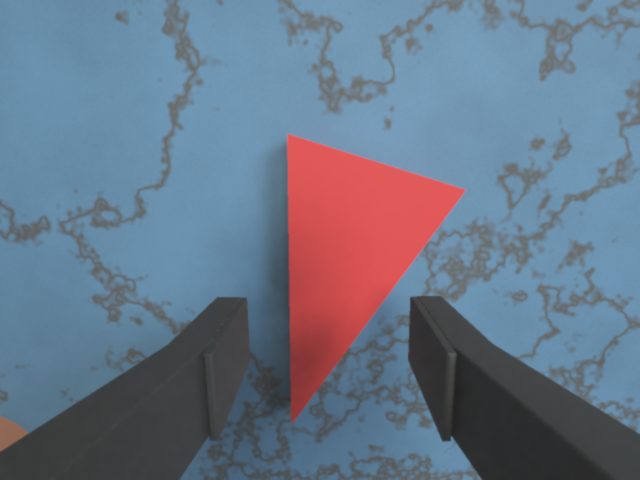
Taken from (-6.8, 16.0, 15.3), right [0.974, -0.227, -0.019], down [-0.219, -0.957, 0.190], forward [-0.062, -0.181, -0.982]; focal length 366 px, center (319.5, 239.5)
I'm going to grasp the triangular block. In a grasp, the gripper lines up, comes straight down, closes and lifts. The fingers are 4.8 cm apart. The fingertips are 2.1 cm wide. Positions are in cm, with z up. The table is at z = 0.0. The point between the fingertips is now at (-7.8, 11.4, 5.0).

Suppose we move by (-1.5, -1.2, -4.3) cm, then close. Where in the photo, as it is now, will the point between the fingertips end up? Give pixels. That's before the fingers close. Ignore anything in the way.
(300, 317)

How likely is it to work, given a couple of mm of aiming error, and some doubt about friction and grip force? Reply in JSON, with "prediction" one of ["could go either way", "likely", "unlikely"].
{"prediction": "unlikely"}
